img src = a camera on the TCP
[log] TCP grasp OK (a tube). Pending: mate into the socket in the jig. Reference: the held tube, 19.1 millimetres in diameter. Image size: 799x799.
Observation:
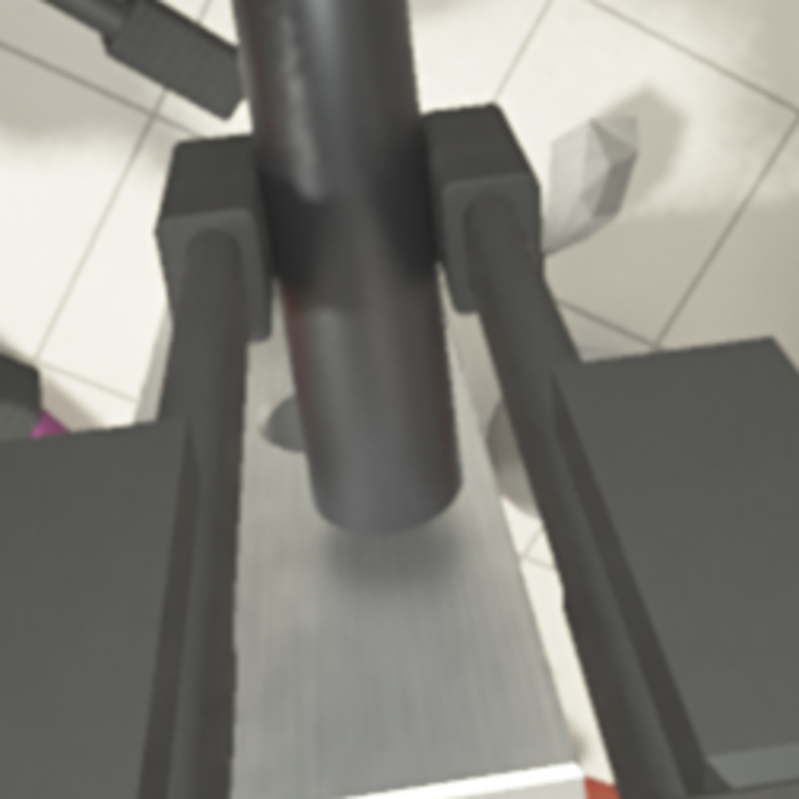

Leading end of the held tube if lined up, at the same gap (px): (327, 383)
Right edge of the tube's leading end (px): (462, 469)
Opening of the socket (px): (330, 410)
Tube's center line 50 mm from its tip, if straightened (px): (340, 95)

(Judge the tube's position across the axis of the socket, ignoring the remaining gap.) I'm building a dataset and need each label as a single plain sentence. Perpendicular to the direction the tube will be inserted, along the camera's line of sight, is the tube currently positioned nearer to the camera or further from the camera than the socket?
It is positioned nearer to the camera.
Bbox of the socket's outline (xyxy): [264, 375, 397, 449]
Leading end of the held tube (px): (387, 482)
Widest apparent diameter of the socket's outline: 134 px
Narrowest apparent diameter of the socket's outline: 71 px
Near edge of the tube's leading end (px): (395, 532)

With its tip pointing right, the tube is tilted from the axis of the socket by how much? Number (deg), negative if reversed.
1
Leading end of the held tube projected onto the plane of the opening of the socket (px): (390, 512)

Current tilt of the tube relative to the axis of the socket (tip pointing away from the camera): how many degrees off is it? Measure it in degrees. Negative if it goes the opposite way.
1
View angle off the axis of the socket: 59°
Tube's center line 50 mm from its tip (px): (333, 98)
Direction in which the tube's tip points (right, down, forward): [0.12, 0.95, 0.30]
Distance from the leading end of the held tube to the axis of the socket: 26.7 mm
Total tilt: 1°
